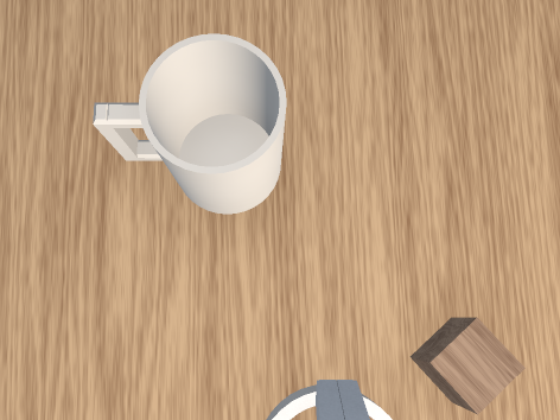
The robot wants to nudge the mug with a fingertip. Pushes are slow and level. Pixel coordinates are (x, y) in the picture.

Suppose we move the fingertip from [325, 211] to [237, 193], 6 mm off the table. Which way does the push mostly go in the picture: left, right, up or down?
left

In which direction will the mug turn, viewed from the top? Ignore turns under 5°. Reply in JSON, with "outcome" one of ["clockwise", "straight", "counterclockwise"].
{"outcome": "clockwise"}
